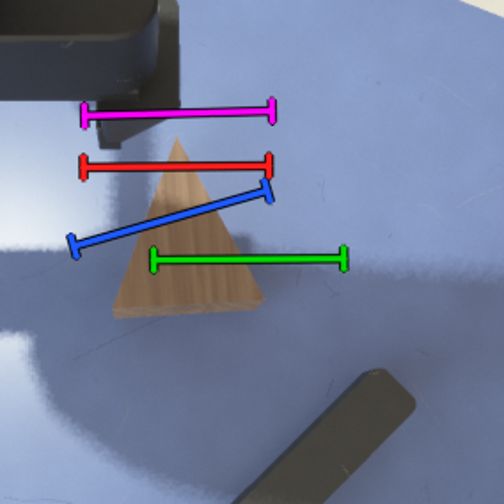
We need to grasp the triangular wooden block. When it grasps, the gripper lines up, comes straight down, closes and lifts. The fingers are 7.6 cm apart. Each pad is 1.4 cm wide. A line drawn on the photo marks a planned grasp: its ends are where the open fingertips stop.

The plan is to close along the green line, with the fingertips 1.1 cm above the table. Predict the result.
A finger hits the triangular wooden block on the way in.
